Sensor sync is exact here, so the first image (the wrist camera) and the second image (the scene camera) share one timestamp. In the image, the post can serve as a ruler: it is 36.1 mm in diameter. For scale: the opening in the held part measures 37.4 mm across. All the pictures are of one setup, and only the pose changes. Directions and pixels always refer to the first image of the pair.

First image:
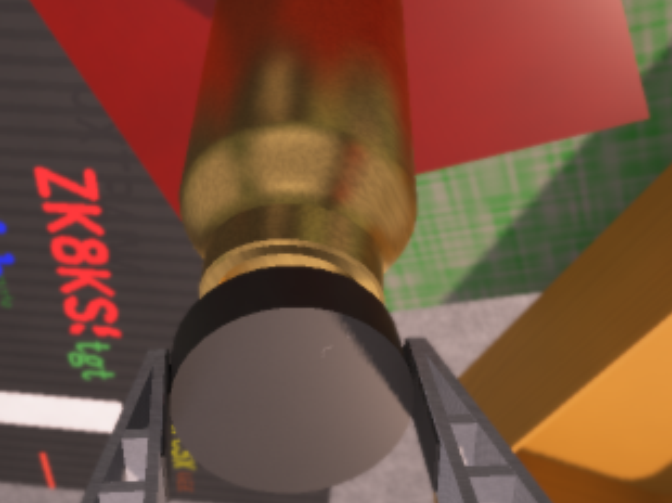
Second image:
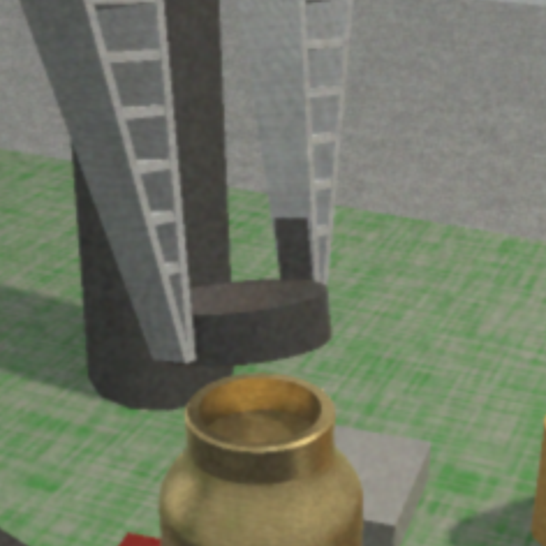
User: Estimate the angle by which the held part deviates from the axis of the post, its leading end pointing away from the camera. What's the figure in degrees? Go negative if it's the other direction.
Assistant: 14.8
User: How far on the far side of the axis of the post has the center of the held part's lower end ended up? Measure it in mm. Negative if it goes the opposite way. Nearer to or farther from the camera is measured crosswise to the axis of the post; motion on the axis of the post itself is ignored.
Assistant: -4
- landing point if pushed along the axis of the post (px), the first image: (289, 289)
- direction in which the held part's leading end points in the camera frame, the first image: [0.01, -0.45, 0.89]

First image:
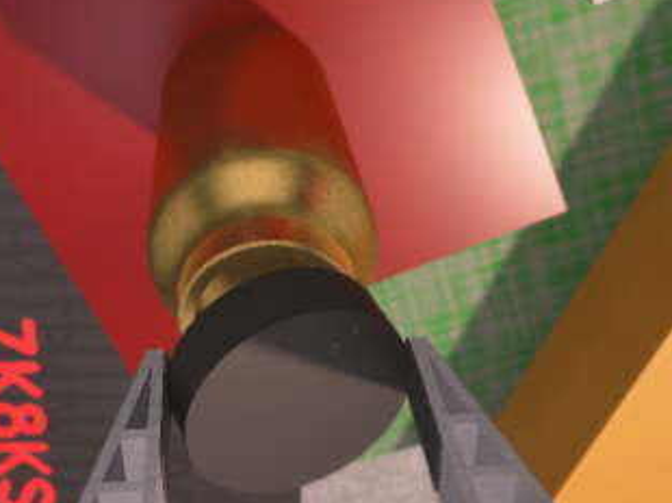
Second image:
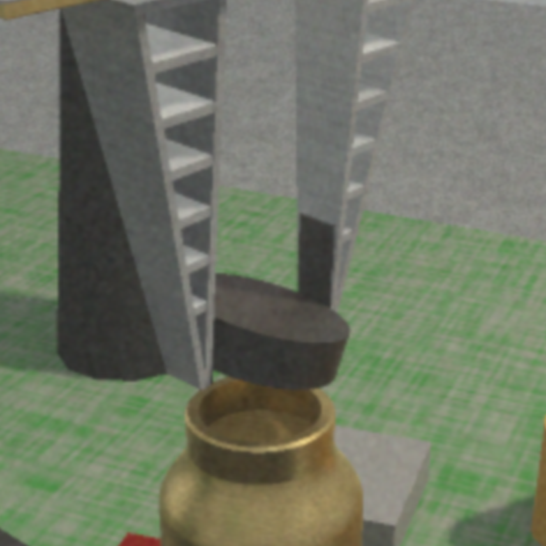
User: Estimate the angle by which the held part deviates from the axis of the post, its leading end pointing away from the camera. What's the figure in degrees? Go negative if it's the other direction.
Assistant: -7.7
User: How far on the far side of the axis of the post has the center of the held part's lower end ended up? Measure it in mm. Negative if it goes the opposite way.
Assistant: -2
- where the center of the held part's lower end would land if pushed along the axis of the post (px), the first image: (270, 311)
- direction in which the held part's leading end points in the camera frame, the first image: [-0.29, -0.47, 0.83]

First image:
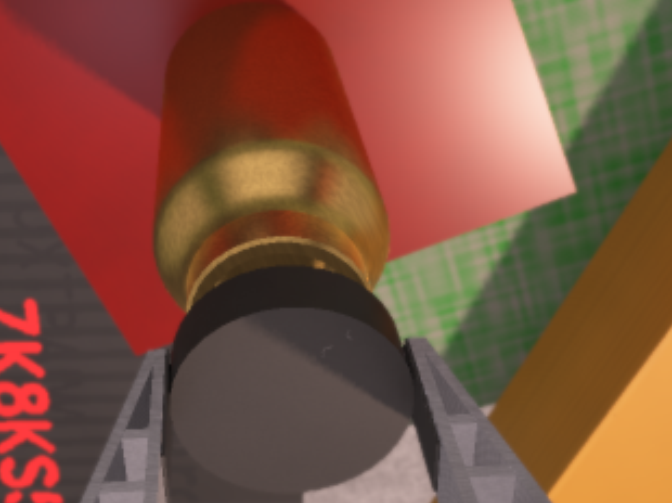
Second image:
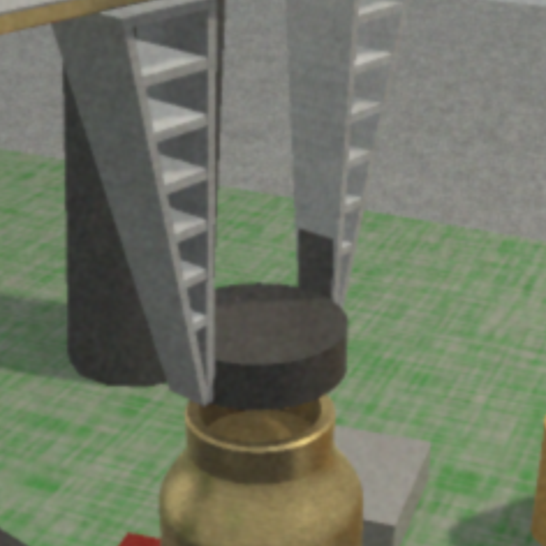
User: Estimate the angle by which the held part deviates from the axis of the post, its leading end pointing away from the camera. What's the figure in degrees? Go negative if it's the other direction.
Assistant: 0.0
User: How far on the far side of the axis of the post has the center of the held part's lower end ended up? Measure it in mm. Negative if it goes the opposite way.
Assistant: 0
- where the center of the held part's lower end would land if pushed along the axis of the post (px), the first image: (280, 317)
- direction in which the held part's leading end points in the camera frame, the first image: [0.01, -0.45, 0.89]
